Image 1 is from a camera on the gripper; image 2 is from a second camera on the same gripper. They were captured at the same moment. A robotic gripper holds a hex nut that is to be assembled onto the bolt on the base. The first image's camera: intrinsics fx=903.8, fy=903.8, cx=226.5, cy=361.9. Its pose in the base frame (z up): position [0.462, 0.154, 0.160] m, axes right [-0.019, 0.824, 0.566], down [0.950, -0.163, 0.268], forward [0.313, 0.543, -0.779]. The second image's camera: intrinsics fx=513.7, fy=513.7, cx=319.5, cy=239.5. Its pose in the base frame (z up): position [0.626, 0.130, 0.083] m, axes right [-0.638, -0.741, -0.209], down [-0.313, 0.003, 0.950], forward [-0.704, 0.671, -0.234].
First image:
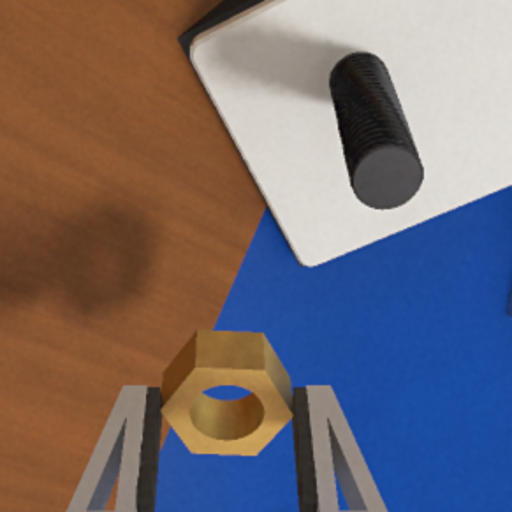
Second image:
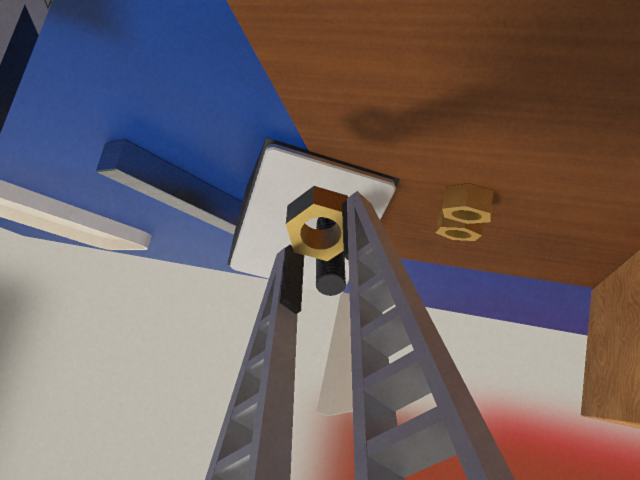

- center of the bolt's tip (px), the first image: (387, 179)
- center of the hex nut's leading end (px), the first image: (226, 373)
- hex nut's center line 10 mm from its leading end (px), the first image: (226, 412)
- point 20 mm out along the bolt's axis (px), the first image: (406, 245)
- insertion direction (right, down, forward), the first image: [0.00, -0.63, 0.77]
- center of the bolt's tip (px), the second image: (330, 285)
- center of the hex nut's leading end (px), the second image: (320, 214)
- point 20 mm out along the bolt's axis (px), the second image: (331, 324)
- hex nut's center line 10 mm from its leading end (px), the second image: (320, 233)
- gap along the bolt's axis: 1.0 cm
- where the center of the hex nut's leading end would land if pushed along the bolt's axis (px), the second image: (320, 196)
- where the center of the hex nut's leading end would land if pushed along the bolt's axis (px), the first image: (226, 337)

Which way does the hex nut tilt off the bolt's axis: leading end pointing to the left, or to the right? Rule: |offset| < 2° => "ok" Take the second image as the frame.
ok

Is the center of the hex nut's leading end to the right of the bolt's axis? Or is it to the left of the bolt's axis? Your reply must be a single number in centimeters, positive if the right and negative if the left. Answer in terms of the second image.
-0.3

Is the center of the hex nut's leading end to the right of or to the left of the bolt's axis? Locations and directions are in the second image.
left

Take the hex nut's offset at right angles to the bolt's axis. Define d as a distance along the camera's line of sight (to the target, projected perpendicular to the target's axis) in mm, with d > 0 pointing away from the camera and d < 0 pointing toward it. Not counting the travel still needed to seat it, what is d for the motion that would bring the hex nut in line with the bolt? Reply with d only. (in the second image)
41

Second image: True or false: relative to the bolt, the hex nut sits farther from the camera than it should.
False

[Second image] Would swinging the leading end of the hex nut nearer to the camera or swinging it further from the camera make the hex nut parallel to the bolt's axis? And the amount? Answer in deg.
0°

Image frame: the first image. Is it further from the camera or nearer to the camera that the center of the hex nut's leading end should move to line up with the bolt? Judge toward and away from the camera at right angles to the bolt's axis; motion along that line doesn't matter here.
nearer

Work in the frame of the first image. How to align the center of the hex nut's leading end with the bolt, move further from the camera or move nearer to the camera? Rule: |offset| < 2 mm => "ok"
nearer
